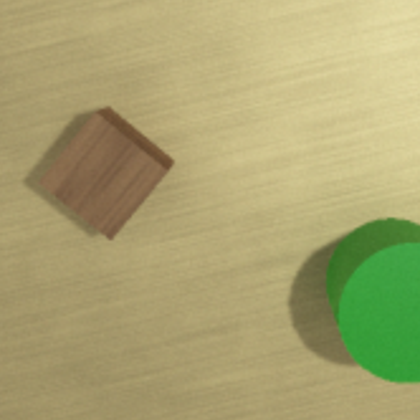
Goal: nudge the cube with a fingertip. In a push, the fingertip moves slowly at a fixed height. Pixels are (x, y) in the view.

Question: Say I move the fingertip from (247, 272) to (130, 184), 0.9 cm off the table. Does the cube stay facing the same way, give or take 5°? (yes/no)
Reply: yes
